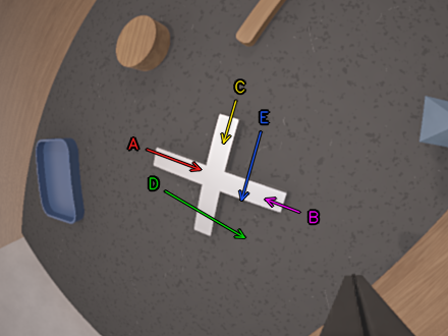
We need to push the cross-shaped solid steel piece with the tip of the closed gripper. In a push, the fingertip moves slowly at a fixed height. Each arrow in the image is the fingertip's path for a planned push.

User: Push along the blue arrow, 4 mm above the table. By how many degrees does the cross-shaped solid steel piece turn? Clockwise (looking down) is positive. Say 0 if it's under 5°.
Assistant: 22
